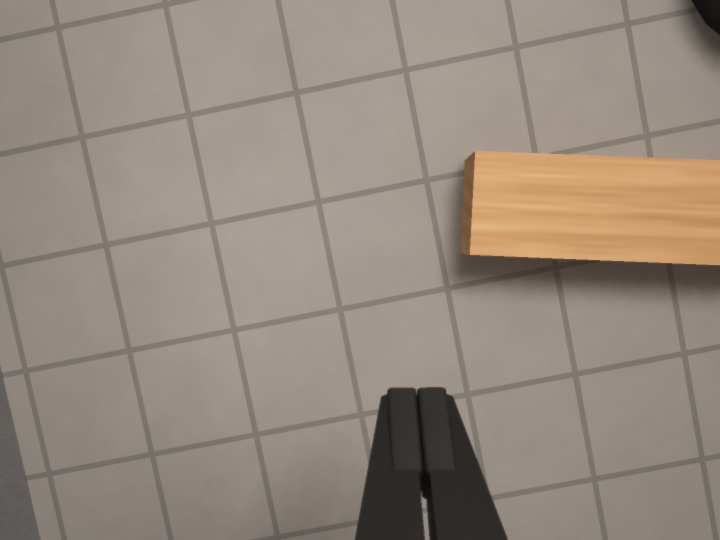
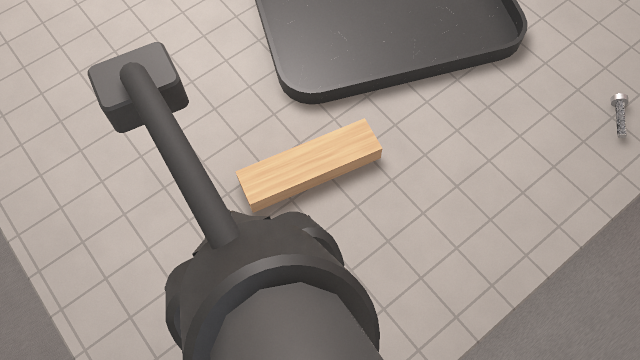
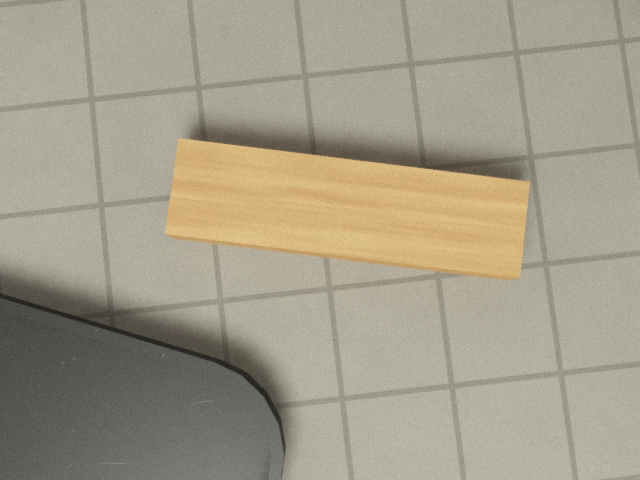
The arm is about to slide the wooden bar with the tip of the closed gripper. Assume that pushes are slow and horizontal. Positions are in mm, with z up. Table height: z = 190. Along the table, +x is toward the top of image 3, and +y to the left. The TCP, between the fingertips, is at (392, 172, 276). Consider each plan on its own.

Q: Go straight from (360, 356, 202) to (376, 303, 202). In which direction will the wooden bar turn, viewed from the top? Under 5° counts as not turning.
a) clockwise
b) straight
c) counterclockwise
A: a

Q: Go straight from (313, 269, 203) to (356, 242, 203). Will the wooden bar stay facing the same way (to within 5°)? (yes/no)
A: no

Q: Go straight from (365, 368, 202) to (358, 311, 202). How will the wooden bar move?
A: It slides along with almost no turn.

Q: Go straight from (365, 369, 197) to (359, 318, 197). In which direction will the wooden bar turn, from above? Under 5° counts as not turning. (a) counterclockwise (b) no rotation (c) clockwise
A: b

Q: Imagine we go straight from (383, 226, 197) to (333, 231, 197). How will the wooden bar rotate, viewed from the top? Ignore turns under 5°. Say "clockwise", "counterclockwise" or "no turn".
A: clockwise

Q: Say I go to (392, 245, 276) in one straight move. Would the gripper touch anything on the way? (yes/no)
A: no

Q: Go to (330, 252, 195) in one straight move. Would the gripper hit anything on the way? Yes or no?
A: Yes
